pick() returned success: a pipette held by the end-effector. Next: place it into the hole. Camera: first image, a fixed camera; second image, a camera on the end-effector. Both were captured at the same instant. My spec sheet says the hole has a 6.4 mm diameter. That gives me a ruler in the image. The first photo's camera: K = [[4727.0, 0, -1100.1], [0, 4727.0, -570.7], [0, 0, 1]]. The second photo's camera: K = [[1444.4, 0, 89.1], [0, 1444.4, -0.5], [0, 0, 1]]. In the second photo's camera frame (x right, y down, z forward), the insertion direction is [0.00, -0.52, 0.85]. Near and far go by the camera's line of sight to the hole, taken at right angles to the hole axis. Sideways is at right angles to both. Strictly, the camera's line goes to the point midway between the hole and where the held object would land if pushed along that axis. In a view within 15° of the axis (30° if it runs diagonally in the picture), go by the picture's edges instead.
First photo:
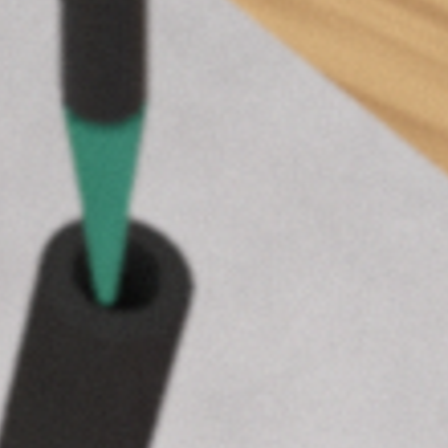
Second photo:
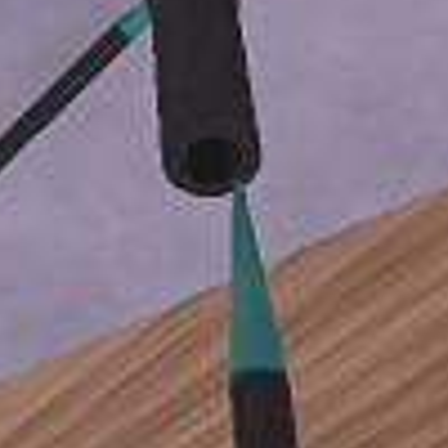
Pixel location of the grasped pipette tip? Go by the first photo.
(106, 295)
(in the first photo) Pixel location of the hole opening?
(117, 274)
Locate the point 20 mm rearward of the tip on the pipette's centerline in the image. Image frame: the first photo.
(104, 136)
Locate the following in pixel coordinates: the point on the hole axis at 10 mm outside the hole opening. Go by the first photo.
(138, 192)
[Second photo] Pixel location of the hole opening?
(211, 160)
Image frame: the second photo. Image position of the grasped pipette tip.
(237, 184)
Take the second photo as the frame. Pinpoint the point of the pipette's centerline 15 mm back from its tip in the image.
(250, 298)
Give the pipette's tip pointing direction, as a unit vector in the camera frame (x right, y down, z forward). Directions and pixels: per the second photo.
[0.00, -0.65, 0.76]
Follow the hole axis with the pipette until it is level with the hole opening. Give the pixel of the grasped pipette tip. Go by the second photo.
(236, 174)
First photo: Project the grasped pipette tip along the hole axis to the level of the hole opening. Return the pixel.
(102, 309)
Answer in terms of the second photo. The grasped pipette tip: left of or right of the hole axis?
right
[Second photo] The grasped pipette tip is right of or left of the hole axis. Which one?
right
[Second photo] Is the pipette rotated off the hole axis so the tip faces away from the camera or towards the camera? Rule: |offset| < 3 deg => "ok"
towards
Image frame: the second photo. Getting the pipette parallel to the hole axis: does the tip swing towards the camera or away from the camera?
away
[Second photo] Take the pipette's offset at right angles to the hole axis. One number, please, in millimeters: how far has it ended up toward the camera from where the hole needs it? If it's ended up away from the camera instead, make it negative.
-2.2 mm
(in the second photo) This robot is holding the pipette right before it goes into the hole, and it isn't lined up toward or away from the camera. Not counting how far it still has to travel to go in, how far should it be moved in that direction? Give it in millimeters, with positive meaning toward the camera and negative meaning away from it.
+2.2 mm
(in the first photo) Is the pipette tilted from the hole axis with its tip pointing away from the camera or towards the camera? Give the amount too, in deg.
4 deg away
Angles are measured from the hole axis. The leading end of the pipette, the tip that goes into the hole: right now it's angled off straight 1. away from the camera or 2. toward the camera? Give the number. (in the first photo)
1
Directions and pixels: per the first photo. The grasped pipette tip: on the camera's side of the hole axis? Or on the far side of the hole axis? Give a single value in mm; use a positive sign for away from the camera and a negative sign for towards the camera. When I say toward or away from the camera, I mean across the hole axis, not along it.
-3.3
